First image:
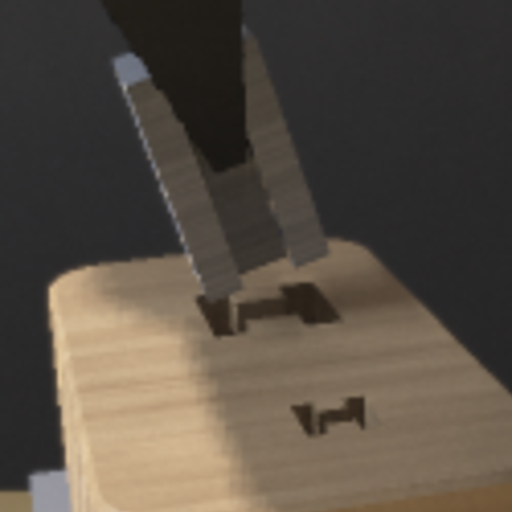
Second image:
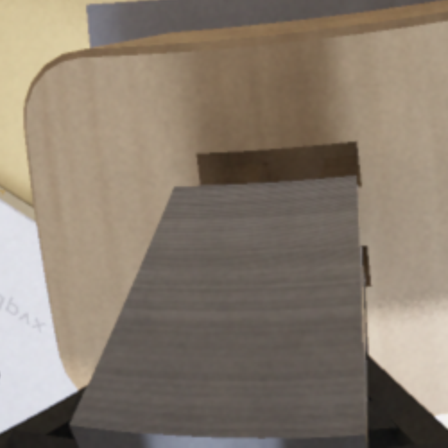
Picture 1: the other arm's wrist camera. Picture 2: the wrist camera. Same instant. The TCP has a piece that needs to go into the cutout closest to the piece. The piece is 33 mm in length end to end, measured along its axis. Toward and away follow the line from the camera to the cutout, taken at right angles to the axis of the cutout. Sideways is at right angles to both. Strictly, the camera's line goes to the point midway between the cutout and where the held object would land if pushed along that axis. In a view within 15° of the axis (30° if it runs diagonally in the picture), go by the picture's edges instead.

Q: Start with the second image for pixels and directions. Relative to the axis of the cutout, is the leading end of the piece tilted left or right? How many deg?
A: left, 9°
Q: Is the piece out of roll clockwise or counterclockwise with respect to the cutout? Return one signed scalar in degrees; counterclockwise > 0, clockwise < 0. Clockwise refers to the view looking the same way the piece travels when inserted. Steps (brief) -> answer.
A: Across its leading end, its midline runs from [188, 255] to [362, 246]
Matched to the cutout, that would run from [188, 256] to [362, 245]
So it's rolled about 1° clockwise
Final answer: -1
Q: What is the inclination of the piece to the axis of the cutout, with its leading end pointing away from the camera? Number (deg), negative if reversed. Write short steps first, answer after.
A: Leading end at [274, 253]
20 mm back along its center line: [253, 386]
If it were straight, that would be at [236, 337]
The difference has a component of 44.9 px farther from the camera
At about 9.7 px/mm, that's 44.9 / 9.7 = 4.6 mm
Its back end leans asin(4.6 / 20) = 13° that way, so its leading end points closer to the camera
Final answer: -13
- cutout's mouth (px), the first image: [266, 308]
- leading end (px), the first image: [257, 257]
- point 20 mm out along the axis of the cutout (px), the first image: [257, 177]
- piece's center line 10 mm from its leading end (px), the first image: [235, 196]
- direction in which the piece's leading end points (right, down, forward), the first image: [0.33, 0.89, 0.33]
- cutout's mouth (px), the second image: [283, 223]
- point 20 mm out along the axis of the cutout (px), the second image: [253, 291]
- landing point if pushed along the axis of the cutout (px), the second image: [284, 229]
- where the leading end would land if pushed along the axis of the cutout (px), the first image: [260, 309]
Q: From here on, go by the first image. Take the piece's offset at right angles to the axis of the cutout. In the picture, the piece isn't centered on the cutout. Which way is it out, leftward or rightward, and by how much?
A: Leftward, 0.8 mm
